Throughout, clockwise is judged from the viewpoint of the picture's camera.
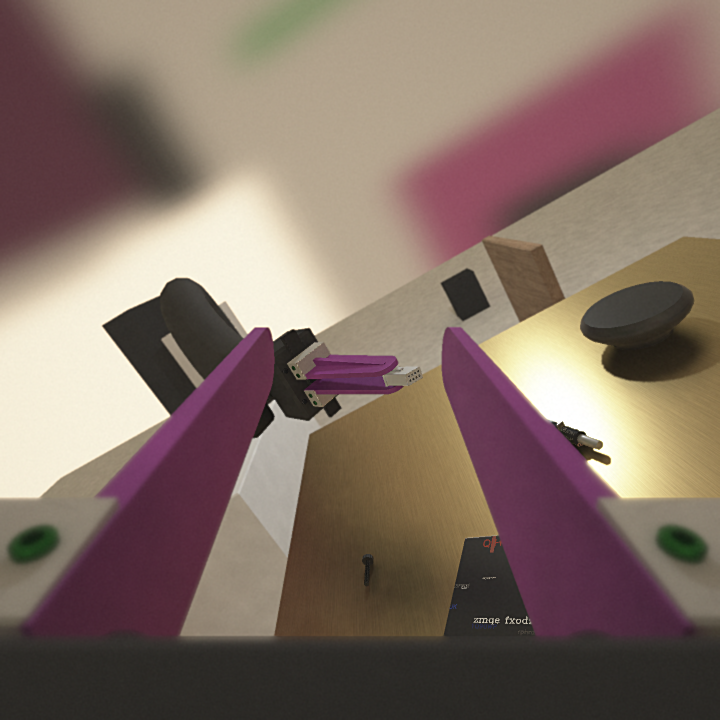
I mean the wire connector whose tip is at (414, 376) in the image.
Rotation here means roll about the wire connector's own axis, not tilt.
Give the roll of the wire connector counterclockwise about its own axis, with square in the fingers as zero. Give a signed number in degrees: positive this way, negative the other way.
-13
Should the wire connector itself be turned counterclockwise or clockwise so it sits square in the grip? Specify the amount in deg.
counterclockwise, 13°
